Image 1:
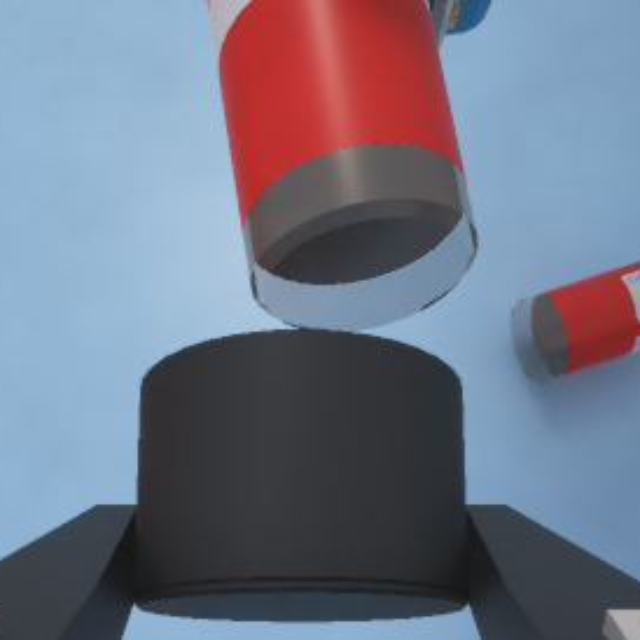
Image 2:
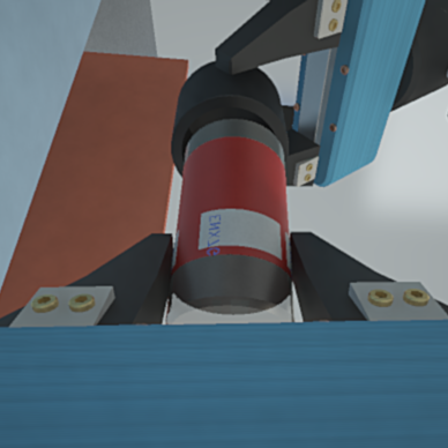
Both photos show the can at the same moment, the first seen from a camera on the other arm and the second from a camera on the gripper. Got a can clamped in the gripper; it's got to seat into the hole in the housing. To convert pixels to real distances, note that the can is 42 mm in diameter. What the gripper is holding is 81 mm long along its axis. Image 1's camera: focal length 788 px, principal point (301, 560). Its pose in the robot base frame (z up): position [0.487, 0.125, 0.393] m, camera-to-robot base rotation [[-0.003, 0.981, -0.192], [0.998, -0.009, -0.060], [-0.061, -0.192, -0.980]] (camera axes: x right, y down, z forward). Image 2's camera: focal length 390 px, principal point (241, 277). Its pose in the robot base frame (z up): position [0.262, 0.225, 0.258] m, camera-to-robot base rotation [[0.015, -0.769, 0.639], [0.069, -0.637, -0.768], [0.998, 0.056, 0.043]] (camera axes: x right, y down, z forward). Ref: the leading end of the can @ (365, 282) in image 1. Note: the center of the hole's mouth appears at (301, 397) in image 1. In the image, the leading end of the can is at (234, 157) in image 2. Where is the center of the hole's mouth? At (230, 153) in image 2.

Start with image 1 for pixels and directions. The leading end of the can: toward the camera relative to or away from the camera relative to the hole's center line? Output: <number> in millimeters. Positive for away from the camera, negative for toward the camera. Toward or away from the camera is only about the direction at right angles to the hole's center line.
-1.5
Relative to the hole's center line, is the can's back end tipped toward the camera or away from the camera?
away
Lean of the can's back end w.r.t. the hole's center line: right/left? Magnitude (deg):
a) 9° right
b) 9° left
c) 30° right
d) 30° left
b
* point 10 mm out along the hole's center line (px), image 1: (301, 345)
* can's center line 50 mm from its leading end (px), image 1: (323, 50)
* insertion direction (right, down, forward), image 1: [0.00, 0.99, -0.15]
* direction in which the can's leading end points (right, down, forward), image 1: [0.15, 0.97, -0.18]
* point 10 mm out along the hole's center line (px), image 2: (230, 165)
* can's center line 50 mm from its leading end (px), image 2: (232, 253)
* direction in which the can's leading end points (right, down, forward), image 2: [0.01, -0.86, 0.52]
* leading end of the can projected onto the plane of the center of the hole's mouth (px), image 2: (234, 131)
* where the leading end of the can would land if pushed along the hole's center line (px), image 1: (366, 393)
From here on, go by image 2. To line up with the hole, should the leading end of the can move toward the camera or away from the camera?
away
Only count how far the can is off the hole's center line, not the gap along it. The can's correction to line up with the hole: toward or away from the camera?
Away
